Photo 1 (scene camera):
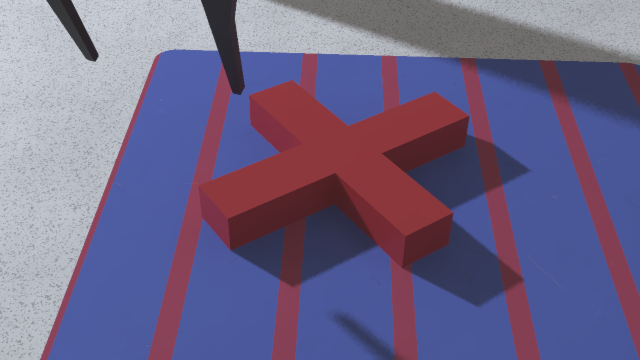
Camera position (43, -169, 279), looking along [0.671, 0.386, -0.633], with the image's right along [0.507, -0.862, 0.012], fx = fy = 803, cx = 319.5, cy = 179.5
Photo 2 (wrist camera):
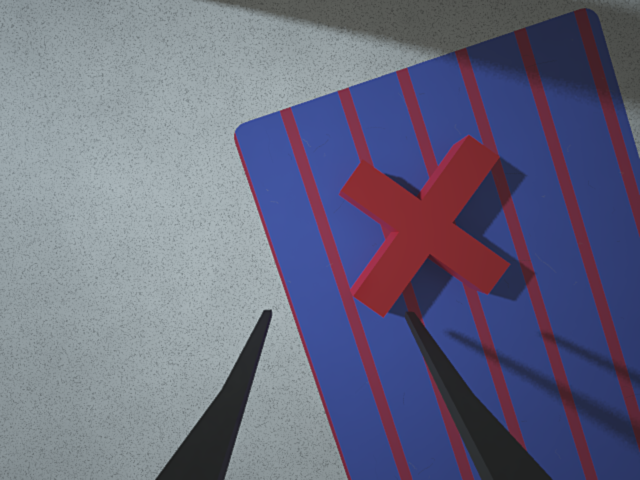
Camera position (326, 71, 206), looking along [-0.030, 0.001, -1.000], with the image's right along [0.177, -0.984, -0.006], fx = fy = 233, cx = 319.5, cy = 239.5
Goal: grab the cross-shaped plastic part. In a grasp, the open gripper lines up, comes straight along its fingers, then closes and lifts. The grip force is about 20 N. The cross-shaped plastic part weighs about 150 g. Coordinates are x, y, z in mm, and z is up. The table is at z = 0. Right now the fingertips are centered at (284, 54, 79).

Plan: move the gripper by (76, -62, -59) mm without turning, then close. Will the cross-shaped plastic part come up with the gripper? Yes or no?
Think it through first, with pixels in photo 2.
Open fingertips: (380, 208) and (472, 209)
Their height above the table: 19 mm
Way in: a finger hits the cross-shaped plastic part at (380, 210).
Answer: No
